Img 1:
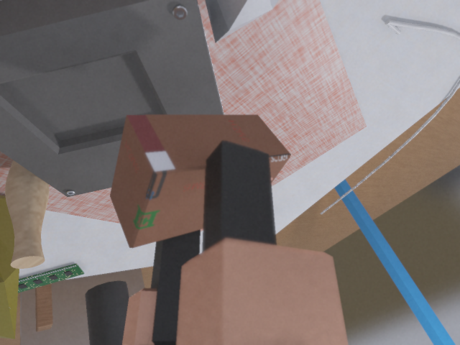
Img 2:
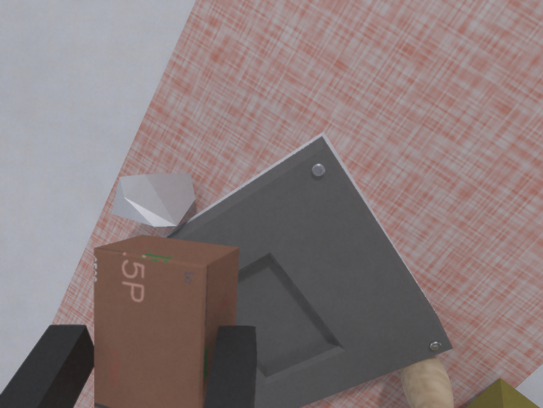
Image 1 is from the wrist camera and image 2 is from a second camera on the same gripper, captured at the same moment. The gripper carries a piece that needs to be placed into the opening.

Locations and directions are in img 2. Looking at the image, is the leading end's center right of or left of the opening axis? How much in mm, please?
left, 30.0 mm

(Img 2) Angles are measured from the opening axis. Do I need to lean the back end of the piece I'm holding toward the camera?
No.

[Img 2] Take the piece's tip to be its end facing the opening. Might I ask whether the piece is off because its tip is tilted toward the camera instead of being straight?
No

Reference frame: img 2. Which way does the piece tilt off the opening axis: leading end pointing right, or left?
right

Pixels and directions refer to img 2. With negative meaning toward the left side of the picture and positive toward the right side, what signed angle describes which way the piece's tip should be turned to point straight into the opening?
-15°

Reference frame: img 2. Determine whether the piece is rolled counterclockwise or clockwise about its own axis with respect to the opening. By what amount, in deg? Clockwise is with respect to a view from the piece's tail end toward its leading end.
clockwise, 35 deg

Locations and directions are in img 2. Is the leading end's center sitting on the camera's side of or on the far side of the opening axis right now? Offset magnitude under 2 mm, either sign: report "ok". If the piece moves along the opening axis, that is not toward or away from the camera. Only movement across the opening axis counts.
camera's side

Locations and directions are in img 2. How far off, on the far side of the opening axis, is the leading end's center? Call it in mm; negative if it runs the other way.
-23.4

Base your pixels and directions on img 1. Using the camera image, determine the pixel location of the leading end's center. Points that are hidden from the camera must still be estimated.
(185, 152)

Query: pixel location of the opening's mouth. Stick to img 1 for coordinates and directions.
(90, 110)

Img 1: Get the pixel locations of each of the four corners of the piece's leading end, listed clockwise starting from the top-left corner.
(127, 115), (254, 114), (221, 175), (111, 192)

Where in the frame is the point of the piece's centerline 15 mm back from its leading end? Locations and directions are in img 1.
(204, 183)

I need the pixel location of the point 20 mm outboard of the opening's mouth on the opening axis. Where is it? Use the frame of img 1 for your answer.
(86, 149)

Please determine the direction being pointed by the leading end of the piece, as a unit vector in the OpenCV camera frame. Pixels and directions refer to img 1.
[-0.48, -0.73, 0.49]

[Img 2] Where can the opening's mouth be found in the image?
(267, 324)

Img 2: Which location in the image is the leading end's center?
(187, 312)

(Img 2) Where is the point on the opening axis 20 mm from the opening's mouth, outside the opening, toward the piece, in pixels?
(260, 360)

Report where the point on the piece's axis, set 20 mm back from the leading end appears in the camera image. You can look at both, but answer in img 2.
(150, 340)

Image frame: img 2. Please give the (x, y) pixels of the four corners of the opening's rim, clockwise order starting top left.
(194, 300), (269, 258), (339, 349), (265, 381)

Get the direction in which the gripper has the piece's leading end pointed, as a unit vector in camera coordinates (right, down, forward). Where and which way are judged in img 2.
[0.29, -0.09, 0.95]

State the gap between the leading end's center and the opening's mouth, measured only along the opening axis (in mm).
31.8 mm

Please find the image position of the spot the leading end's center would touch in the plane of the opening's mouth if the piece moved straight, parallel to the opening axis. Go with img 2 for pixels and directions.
(213, 261)

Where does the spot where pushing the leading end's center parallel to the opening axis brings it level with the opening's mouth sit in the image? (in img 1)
(178, 89)

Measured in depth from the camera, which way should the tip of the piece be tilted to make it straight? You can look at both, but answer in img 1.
Toward the camera

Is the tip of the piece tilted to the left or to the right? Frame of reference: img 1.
The tip is tilted to the left.

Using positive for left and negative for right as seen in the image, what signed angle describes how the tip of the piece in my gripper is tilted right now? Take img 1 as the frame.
18°
